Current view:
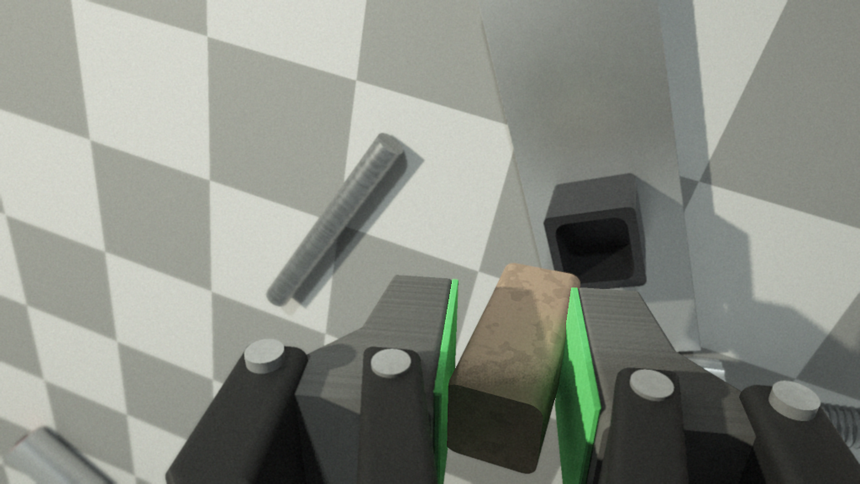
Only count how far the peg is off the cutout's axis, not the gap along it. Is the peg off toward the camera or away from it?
away

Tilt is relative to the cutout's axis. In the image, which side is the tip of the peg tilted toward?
Right

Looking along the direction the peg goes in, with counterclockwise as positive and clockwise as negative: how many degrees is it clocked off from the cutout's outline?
-17°

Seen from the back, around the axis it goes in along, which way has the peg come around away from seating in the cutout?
Clockwise

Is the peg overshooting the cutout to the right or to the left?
left

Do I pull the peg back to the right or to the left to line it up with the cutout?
right

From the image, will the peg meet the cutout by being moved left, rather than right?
No

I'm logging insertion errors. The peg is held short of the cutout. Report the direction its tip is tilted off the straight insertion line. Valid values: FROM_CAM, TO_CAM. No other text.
TO_CAM

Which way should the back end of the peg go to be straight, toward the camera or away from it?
Toward the camera, by 2°.

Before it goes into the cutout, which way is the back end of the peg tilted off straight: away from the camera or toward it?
The back end is tilted 2° away from the camera.
